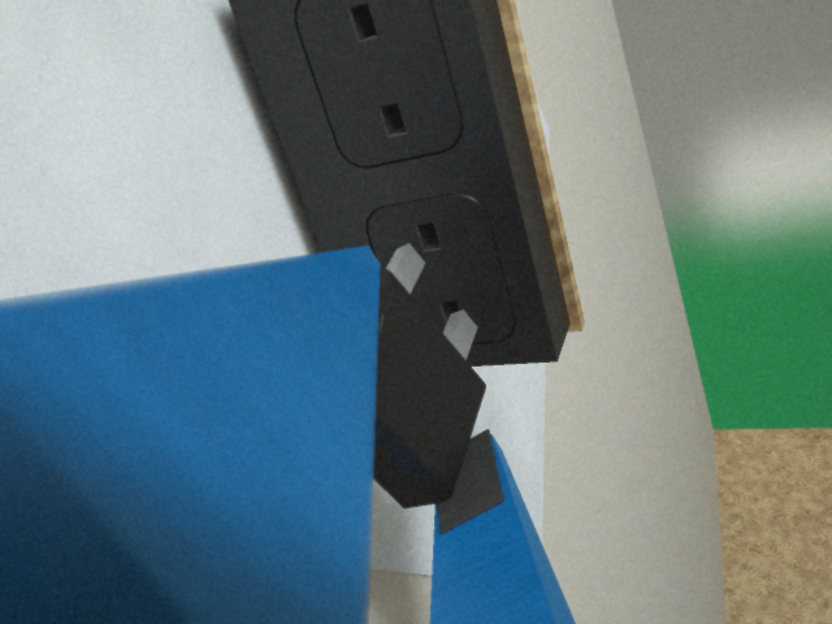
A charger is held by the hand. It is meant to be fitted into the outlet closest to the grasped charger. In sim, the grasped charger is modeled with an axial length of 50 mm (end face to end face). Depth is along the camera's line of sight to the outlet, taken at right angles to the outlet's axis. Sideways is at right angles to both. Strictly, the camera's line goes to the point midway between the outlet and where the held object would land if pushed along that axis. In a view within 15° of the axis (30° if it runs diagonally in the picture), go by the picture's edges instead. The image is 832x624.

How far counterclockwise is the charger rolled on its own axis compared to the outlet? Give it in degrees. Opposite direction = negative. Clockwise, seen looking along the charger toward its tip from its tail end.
17

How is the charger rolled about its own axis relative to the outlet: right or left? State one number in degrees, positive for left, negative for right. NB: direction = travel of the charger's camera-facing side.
17

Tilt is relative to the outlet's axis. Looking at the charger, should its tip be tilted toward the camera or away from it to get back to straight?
away

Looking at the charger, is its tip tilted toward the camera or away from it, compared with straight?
toward

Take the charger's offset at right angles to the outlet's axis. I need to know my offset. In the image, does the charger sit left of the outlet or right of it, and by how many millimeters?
Right of it, 1 mm

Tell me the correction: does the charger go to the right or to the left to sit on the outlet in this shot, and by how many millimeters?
To the left, 1 millimeter

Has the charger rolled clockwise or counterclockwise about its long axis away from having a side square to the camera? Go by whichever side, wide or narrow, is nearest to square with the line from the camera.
Clockwise

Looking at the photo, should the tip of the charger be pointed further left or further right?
It should be pointed further right.

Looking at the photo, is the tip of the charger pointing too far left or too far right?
It's pointing too far left.

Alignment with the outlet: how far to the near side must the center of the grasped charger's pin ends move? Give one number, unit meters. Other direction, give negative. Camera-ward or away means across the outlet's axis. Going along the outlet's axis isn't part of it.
-0.004

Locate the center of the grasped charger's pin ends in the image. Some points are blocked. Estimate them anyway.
(438, 287)

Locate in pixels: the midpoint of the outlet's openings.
(440, 276)

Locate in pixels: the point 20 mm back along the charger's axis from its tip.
(413, 345)

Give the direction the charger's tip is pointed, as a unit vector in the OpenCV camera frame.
[0.30, -0.65, 0.70]

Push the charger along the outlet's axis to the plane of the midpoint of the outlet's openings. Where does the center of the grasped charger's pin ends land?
(451, 269)
